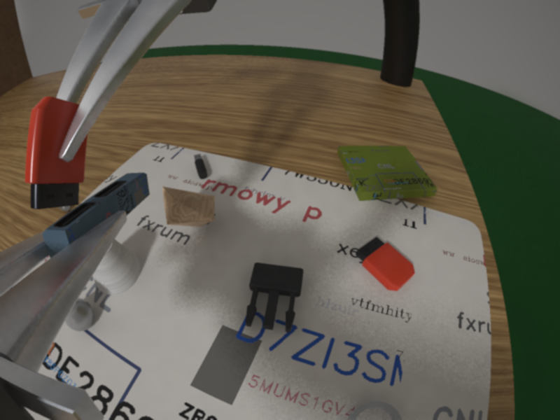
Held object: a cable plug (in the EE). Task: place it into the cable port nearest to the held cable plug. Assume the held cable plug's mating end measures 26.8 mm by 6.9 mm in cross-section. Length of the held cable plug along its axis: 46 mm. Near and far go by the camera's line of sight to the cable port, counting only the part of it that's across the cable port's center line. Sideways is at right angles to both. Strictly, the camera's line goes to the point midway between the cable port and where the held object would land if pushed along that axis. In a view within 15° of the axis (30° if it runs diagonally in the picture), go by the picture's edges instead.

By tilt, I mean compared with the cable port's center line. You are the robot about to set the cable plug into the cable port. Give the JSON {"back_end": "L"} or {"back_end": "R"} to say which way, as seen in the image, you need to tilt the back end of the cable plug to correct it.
{"back_end": "L"}
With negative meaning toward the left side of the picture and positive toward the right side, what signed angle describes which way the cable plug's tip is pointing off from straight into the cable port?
-15°
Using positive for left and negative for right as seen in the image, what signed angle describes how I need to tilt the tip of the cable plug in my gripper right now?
-15°
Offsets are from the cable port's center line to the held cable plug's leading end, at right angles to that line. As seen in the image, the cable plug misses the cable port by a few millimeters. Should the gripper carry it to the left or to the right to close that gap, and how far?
To the right, 8.7 mm
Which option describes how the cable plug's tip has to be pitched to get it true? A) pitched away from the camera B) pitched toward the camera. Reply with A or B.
A
